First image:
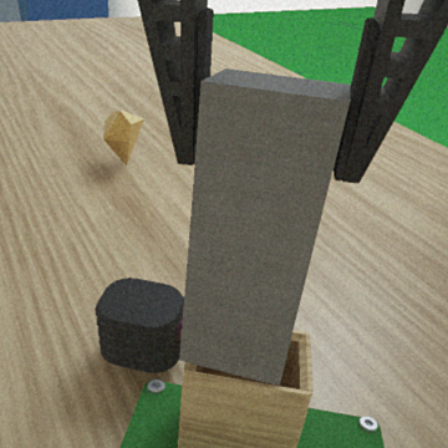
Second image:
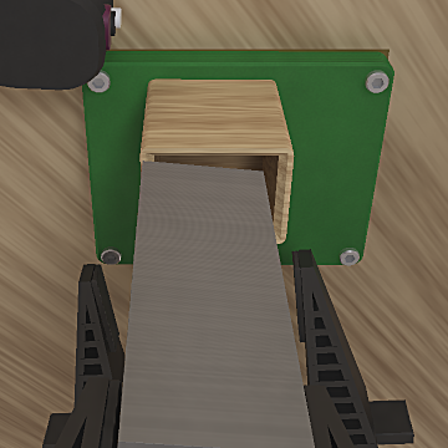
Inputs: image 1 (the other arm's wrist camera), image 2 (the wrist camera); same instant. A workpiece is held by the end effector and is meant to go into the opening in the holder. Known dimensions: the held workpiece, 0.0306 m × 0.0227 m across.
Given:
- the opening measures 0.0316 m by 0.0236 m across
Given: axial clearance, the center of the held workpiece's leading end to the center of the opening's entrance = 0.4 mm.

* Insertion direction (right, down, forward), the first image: [-0.07, 0.83, 0.55]
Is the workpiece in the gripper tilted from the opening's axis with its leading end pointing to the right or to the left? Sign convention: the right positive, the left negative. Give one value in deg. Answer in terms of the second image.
0
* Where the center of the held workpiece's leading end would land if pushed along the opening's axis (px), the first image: (236, 350)
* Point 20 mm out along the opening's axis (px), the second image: (218, 248)
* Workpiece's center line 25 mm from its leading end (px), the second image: (200, 267)
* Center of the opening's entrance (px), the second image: (215, 198)
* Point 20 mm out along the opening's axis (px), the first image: (260, 299)
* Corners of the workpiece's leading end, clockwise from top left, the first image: (199, 319), (288, 340), (279, 386), (179, 360)
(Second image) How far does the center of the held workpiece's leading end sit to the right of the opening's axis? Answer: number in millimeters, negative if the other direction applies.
-4.7
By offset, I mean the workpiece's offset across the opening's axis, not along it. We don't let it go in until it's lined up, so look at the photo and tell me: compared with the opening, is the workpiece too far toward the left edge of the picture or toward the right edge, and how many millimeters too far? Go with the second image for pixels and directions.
Toward the left edge, 4.7 mm
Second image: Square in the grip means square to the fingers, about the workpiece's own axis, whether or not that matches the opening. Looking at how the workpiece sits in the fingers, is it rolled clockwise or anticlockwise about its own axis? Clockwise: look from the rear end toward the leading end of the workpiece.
Clockwise
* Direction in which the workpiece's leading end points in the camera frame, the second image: [0.00, -0.51, 0.86]
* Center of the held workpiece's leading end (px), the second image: (197, 201)
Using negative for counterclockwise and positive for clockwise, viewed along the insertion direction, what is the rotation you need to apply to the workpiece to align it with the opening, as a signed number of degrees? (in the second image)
-6°
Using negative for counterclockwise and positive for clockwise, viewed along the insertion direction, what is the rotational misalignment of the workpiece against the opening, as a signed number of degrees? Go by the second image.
+6°
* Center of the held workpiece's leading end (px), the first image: (236, 349)
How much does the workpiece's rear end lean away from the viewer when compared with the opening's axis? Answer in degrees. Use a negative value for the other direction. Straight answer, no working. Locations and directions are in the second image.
0
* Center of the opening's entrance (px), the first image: (250, 351)
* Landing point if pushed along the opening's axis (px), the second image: (197, 201)
